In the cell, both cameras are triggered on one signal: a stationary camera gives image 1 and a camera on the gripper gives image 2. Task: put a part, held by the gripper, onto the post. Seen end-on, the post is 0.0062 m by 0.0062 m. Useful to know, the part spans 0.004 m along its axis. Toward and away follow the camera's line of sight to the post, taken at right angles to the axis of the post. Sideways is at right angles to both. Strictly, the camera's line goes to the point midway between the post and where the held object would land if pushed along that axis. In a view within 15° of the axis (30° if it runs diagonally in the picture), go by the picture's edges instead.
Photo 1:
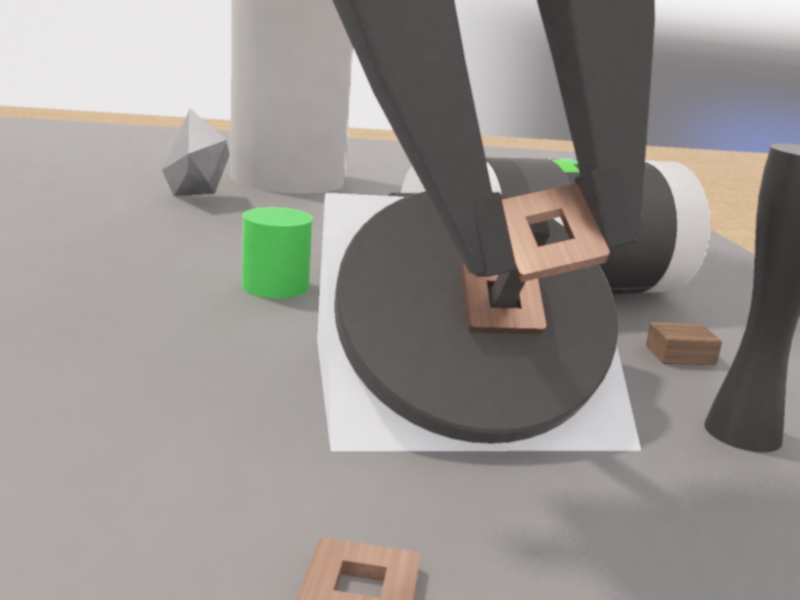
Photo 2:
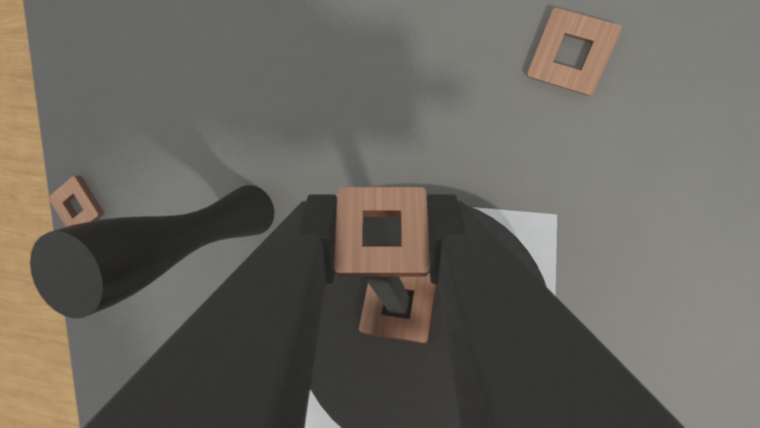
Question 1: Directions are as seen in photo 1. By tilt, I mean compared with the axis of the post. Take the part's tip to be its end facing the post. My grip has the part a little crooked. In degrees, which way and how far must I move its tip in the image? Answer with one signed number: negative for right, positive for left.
9°
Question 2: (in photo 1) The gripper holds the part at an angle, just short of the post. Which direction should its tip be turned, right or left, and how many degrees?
Left, 9 degrees
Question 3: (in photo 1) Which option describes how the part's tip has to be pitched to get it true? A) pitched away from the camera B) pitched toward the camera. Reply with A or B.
B
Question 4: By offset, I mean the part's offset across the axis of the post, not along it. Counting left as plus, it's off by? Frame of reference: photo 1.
-3.9 mm
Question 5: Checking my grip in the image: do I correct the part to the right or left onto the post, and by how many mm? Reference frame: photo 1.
Left, 3.9 mm
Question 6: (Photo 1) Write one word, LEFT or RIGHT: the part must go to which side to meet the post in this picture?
LEFT
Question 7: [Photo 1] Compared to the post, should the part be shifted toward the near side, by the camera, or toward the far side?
Toward the far side, 7.5 mm.
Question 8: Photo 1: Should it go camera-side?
No.
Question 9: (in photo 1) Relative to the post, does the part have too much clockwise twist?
No.
